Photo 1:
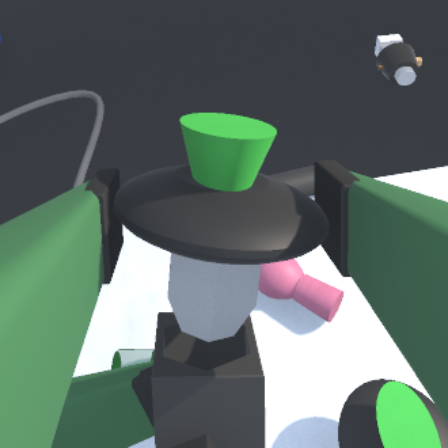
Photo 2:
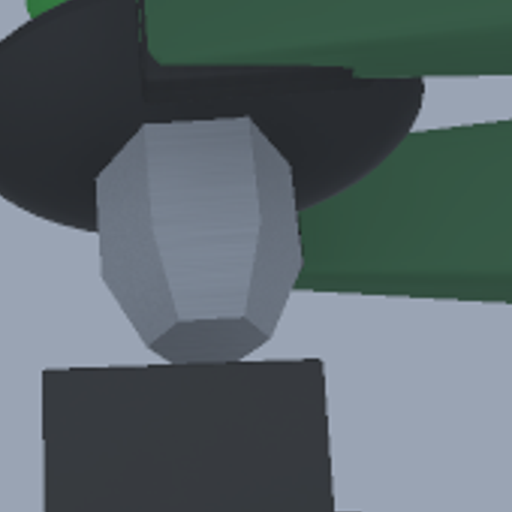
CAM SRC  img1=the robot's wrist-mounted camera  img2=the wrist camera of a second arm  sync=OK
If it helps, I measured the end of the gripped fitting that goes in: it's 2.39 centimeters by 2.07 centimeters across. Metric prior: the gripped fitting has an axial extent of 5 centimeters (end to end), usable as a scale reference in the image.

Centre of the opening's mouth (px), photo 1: (205, 340)
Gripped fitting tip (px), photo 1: (207, 325)
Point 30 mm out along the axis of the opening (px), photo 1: (201, 228)
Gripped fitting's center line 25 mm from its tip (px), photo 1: (216, 228)
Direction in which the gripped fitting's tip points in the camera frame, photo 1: [-0.08, 0.99, 0.15]
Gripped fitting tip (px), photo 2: (208, 343)
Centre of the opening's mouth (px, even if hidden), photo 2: (177, 395)
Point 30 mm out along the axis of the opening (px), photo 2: (165, 155)
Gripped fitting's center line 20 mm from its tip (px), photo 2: (194, 194)
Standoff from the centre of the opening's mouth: 6.3 mm
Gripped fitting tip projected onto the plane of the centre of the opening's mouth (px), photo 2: (211, 395)
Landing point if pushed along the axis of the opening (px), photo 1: (207, 349)
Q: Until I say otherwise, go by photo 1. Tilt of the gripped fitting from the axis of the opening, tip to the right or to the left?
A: Left
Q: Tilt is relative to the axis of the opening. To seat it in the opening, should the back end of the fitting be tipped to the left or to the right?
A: left
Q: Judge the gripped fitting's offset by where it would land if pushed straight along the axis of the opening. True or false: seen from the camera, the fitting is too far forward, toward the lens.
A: True
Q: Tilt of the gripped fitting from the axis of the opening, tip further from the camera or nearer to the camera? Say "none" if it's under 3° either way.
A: none
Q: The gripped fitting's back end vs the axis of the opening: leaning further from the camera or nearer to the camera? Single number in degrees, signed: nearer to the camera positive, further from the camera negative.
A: -2
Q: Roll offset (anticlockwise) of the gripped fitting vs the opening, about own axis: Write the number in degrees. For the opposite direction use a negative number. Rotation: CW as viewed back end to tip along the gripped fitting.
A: 0
